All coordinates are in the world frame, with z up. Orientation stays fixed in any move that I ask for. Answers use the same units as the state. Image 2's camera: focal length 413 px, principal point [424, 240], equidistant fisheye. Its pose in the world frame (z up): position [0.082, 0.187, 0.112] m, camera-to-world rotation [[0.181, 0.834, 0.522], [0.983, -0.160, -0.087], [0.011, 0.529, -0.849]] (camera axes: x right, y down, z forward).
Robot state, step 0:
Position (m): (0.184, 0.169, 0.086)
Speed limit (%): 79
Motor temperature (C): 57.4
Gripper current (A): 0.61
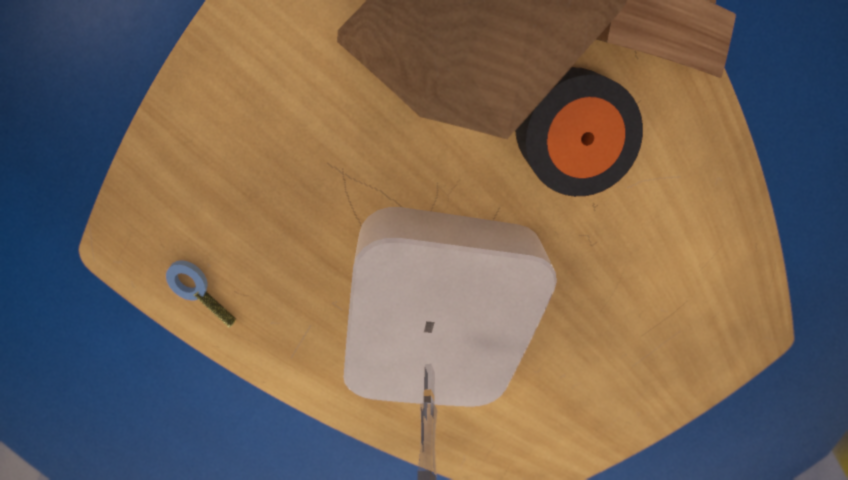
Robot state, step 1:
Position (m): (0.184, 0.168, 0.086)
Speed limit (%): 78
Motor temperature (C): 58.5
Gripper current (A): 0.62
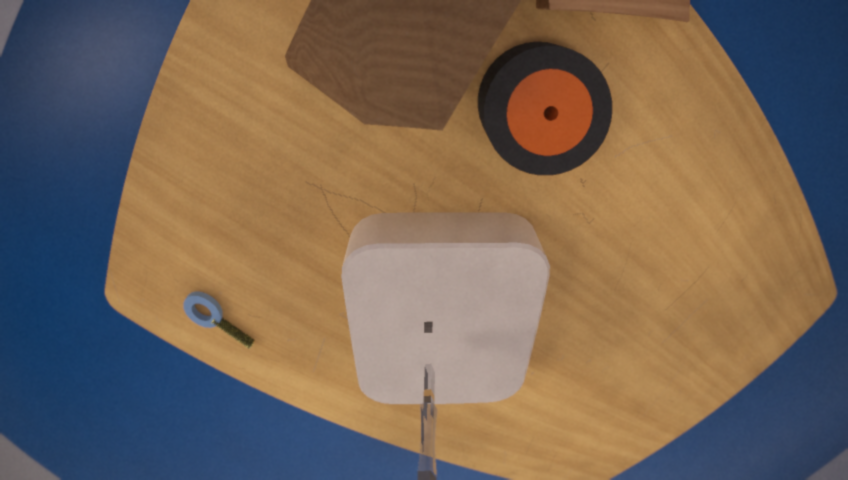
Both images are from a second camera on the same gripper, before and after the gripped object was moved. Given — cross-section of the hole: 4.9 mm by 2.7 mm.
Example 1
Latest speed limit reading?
78%
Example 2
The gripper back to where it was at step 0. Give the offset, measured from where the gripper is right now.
(0.000, 0.001, 0.000)
